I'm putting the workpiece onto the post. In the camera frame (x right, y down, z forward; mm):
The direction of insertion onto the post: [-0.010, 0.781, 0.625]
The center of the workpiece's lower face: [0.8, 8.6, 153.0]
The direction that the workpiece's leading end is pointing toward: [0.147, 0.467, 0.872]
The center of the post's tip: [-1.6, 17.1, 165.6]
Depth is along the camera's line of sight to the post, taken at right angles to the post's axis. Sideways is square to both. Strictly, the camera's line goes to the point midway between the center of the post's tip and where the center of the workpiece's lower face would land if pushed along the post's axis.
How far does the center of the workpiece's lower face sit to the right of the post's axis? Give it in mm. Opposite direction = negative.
+2.2
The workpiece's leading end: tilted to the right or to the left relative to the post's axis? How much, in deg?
Right, 9 degrees
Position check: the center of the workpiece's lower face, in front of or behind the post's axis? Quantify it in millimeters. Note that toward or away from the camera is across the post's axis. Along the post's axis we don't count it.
In front, 4.5 mm
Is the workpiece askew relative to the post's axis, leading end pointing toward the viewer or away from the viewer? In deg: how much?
Away, 23 degrees
